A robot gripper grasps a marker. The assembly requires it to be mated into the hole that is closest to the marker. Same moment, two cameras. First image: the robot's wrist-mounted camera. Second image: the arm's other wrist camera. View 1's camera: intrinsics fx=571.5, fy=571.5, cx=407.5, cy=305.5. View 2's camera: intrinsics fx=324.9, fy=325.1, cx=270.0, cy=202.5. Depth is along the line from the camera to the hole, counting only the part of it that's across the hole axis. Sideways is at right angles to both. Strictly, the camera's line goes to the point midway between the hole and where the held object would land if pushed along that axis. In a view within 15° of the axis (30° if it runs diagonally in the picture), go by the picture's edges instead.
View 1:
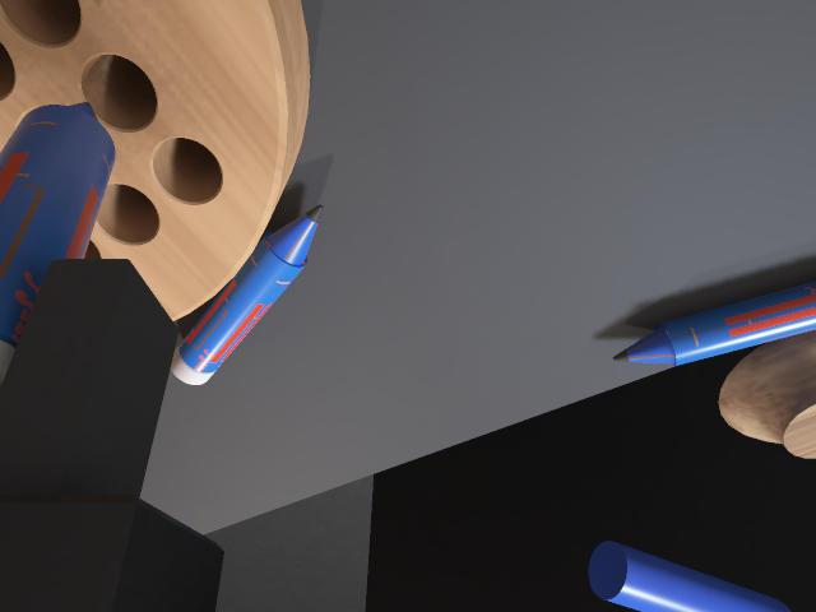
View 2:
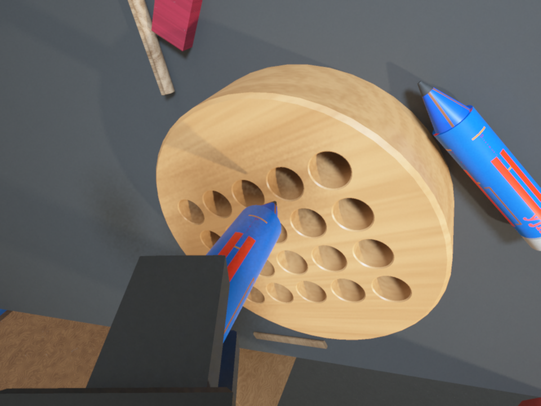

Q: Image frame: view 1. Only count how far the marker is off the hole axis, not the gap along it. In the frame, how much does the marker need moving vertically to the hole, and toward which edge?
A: 1.2 mm, toward the bottom edge
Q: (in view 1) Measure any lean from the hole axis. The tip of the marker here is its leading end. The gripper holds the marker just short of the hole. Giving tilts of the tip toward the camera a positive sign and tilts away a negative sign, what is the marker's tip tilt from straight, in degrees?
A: -9°
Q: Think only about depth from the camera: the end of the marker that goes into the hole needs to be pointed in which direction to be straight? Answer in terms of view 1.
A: Toward the camera
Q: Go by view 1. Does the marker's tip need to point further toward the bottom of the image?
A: Yes
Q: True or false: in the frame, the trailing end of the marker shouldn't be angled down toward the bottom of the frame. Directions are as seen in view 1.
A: True
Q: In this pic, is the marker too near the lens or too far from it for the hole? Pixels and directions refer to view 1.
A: Too far
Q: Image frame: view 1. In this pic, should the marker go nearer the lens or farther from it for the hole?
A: Nearer
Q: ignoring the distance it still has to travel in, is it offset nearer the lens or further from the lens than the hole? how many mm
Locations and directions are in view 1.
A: further from the lens, 2.3 mm
